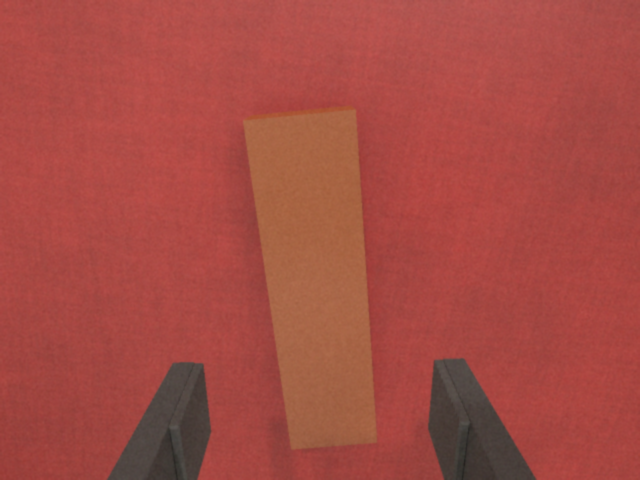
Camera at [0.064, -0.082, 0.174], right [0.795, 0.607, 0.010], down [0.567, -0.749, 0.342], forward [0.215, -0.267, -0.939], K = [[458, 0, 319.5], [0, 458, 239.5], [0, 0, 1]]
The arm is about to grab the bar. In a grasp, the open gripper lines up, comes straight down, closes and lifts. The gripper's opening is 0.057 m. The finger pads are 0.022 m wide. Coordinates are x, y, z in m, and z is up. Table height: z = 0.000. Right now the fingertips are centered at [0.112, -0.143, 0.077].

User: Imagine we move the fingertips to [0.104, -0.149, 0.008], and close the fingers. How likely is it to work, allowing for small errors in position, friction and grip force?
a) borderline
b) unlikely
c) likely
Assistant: a

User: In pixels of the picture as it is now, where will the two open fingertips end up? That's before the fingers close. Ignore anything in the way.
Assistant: [223, 280] and [366, 278]

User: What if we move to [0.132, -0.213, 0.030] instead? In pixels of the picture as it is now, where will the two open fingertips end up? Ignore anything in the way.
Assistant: [182, 458] and [323, 456]

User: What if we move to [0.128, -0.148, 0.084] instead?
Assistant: [247, 461] and [472, 457]
